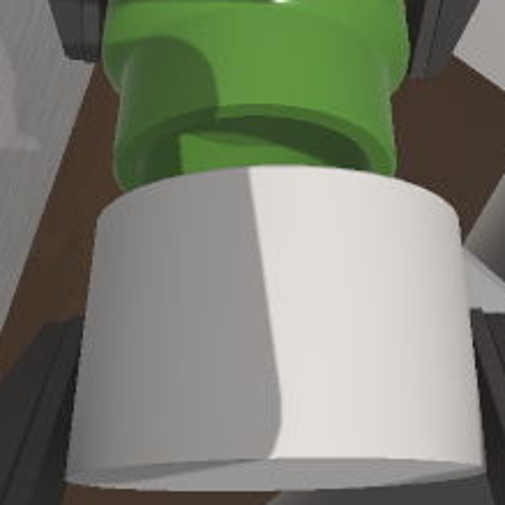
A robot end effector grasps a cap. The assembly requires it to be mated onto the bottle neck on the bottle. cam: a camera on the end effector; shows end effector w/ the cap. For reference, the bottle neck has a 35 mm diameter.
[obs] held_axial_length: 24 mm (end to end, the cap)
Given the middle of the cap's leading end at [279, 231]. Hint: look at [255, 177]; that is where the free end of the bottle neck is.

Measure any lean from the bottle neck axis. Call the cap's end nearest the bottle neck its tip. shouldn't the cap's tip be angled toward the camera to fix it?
no
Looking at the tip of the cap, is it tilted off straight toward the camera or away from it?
Toward
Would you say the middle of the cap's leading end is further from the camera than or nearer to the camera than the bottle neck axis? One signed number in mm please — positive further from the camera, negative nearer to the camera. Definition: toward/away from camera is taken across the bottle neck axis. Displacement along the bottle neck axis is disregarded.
-5.0
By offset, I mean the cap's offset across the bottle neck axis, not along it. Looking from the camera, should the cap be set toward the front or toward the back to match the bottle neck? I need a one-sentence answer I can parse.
It should be set toward the back.
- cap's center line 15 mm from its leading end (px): [278, 377]
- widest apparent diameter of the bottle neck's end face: 273 px
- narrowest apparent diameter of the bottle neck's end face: 130 px
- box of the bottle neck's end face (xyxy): [117, 103, 391, 234]
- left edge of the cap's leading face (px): [99, 231]
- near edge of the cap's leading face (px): [281, 163]
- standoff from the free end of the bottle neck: 9.3 mm
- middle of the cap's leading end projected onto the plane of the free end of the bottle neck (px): [278, 156]
